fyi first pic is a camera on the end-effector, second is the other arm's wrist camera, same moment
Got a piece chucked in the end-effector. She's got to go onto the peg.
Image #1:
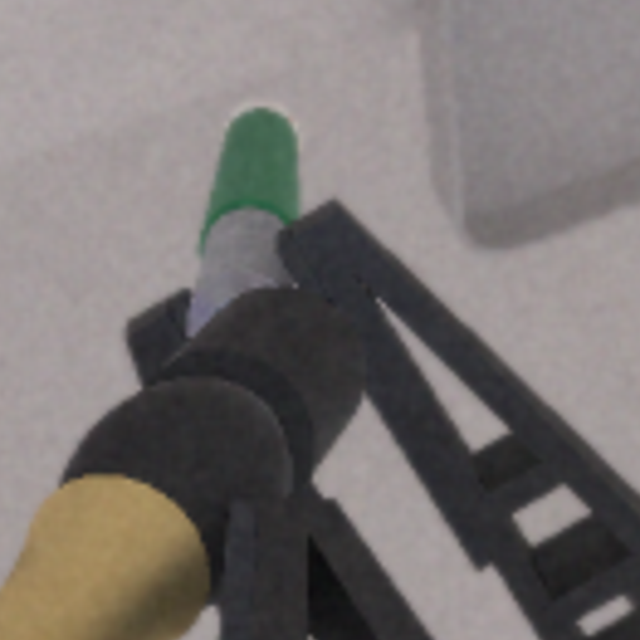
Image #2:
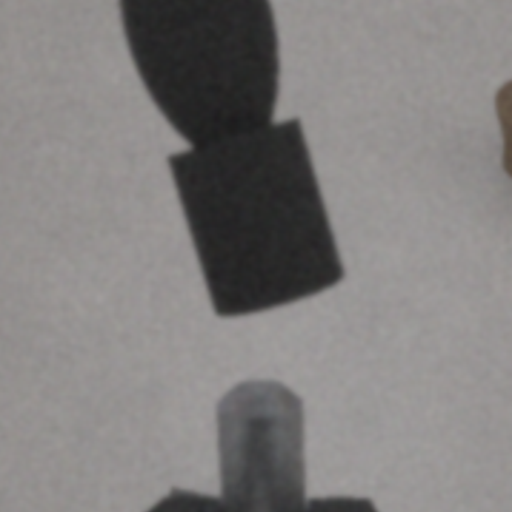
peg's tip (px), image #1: (240, 328)
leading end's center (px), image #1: (284, 366)
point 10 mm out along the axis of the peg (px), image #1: (237, 357)
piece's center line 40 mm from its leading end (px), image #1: (101, 584)
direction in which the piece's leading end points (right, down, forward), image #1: [0.24, -0.27, 0.93]
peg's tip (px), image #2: (259, 386)
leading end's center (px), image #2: (280, 296)
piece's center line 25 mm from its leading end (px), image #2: (202, 36)
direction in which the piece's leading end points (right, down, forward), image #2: [0.27, 0.93, 0.24]
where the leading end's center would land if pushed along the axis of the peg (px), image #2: (283, 394)
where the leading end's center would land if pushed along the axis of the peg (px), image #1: (285, 338)

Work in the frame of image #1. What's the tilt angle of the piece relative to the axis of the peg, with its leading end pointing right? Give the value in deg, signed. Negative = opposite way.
+15

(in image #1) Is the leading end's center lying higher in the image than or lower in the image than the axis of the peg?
lower

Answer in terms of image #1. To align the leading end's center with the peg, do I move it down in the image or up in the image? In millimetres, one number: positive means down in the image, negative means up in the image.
-0.8

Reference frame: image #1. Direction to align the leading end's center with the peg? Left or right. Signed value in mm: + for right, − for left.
-3.4

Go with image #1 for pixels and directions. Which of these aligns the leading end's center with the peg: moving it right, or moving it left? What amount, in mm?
left, 3.4 mm

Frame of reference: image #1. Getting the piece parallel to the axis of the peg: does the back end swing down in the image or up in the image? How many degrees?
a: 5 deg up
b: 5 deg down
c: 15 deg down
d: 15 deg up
a

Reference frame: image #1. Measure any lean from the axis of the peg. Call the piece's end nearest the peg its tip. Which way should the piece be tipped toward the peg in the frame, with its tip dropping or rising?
dropping

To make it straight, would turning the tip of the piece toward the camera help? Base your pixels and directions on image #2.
No

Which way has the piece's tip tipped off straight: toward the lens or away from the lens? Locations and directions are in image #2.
Toward the lens, by 5°.
